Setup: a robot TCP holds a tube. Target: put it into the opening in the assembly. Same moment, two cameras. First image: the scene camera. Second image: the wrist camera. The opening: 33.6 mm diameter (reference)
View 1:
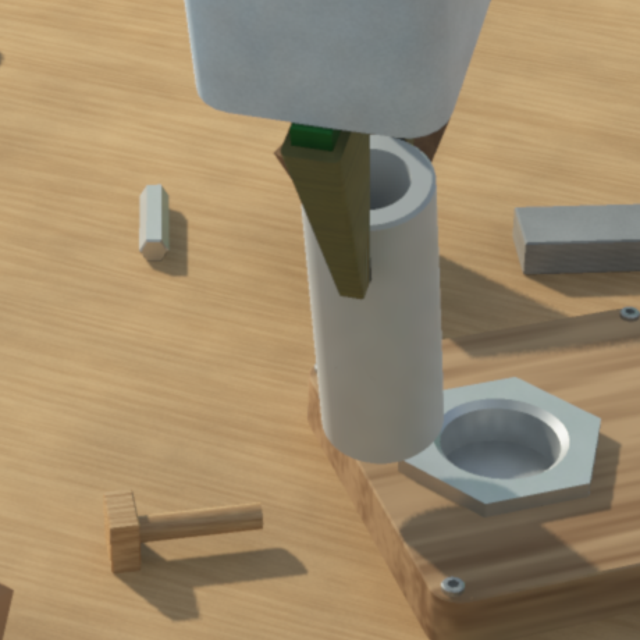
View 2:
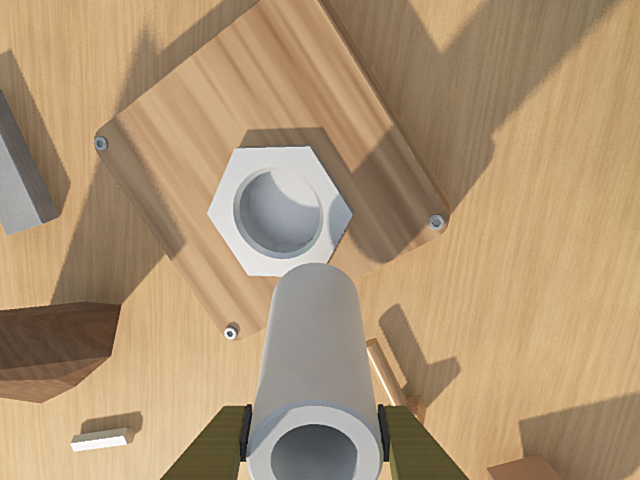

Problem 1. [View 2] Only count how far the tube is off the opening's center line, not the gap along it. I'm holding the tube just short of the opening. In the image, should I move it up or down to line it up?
up

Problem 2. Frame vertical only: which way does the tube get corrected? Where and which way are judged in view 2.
Toward the top

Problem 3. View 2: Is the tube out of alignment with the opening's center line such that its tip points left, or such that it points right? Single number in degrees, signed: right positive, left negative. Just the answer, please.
-15

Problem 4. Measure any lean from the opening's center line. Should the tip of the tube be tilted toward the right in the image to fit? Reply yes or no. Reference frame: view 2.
yes
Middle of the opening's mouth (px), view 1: (501, 437)
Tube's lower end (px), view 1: (382, 415)
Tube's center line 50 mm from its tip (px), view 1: (374, 289)
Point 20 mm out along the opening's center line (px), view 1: (505, 378)
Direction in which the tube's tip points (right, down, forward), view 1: [0.03, 0.67, 0.74]
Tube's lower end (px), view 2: (315, 303)
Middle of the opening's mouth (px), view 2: (277, 214)
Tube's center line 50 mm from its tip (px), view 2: (315, 374)
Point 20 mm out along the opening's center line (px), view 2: (259, 229)
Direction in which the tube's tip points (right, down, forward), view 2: [0.00, -0.32, 0.95]
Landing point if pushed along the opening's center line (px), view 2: (325, 287)
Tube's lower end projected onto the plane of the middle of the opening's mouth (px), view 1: (381, 460)
